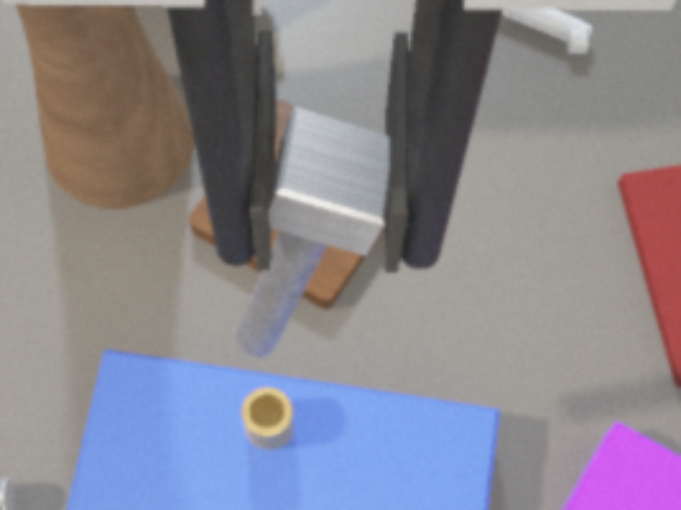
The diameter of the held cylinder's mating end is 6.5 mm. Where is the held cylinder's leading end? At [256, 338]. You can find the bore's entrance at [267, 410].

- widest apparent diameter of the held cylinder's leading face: 42 px
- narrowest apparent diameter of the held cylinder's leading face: 36 px
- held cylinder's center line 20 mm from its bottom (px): [288, 269]
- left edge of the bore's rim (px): [249, 413]
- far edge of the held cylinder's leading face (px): [252, 319]
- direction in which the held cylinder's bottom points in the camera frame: [-0.25, 0.36, 0.90]
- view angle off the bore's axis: 18.8°
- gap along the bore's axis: 35.5 mm
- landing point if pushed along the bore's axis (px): [266, 411]
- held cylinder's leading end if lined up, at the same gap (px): [256, 337]
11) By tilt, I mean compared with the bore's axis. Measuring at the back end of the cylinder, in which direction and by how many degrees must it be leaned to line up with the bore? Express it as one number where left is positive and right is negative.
+16.8°
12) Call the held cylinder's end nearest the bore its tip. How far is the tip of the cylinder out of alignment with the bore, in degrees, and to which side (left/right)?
16.8 degrees, left
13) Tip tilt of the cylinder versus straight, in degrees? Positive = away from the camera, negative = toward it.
-3.5°
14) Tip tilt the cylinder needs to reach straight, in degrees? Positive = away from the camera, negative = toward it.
+3.5°
